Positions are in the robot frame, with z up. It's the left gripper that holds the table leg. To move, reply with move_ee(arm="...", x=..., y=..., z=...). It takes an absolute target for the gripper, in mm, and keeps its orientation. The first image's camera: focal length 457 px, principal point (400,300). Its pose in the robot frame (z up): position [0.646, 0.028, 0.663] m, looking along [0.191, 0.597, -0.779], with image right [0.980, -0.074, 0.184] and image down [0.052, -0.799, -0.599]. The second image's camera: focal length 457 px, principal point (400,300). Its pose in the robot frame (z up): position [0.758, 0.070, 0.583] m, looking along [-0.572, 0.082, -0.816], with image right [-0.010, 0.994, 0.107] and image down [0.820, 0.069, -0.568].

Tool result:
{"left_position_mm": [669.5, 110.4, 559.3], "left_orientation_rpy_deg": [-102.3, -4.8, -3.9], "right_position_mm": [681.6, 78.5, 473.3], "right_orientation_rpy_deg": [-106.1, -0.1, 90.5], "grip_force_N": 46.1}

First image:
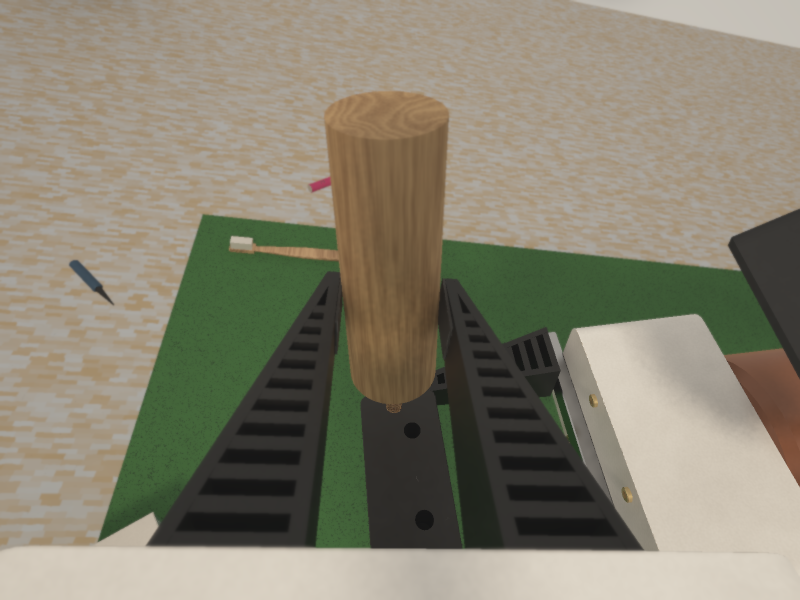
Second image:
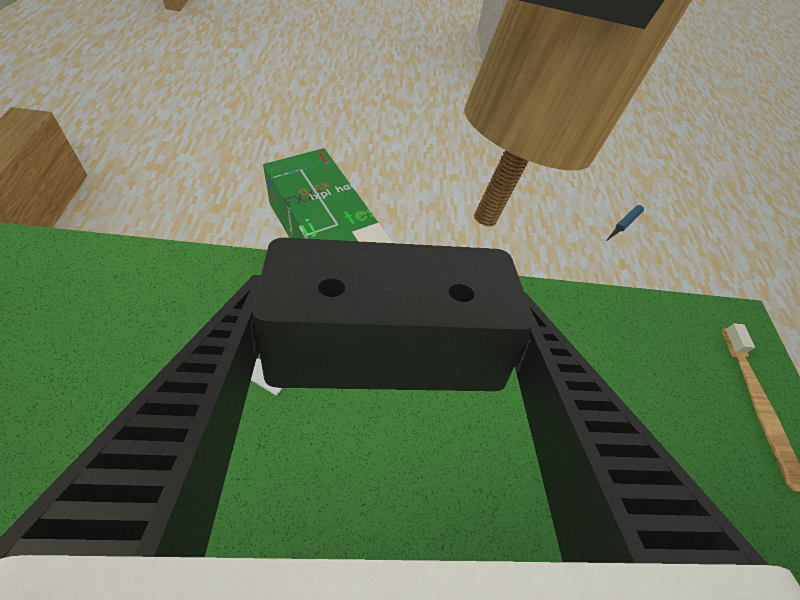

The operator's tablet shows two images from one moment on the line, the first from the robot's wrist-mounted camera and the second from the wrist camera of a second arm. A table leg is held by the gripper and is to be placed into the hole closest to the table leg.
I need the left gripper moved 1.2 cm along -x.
move_ee(arm="left", x=657.5, y=110.4, z=559.3)
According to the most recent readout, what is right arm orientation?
[-106.1, -0.1, 90.5]
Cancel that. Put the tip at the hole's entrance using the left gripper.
move_ee(arm="left", x=679.7, y=107.7, z=542.6)
